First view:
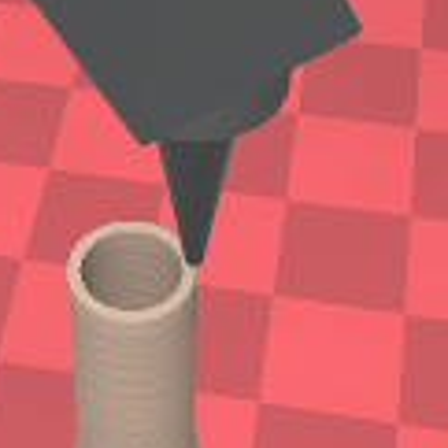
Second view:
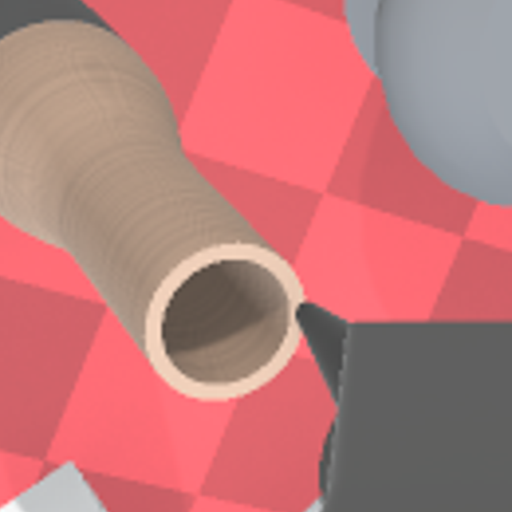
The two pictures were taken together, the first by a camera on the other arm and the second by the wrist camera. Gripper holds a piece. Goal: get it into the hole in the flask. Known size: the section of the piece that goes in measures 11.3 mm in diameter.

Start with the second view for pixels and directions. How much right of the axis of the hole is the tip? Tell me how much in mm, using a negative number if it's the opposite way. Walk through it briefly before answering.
Tip at (306, 312), hole at (226, 322)
Gap along the axis ≈ 0.2 mm
Pushed straight in, it lands at (306, 312)
Its miss has a component of 80.8 px right
Scale that way ≈ 10.84 px/mm
Offset = 80.8 / 10.84 = 7.5 mm
So: 7.5

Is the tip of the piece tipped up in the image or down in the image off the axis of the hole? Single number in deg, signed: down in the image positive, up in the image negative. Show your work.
Tip at (306, 312)
10 mm back along its center line: (347, 356)
If it were straight, that would be at (347, 356)
The difference has a component of 0.0 px up in the image
At about 10.63 px/mm, that's 0.0 / 10.63 = 0.0 mm
Its back end leans asin(0.0 / 10) = 0° that way
So: 0
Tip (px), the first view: (194, 258)
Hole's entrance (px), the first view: (131, 270)
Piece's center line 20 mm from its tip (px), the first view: (194, 138)
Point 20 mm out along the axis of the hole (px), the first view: (127, 150)
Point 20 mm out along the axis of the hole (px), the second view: (304, 415)
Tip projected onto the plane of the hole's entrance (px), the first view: (194, 259)
